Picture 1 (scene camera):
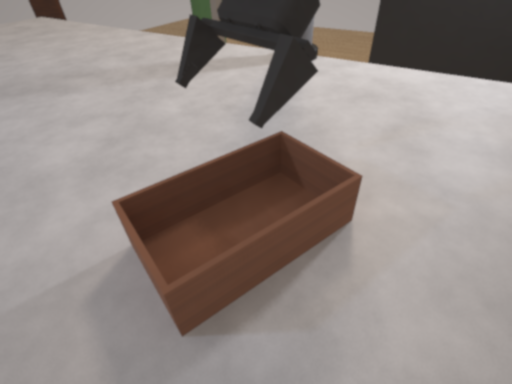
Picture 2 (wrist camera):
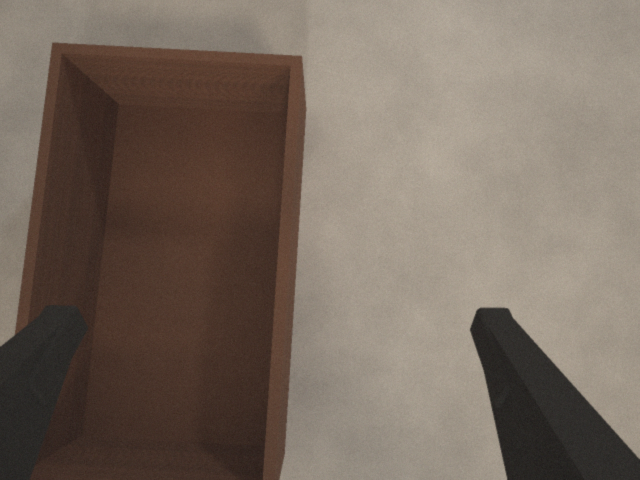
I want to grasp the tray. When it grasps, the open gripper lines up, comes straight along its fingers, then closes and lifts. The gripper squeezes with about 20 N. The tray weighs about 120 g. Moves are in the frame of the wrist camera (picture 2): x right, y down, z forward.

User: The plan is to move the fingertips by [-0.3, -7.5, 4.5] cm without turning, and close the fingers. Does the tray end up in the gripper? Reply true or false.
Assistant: false
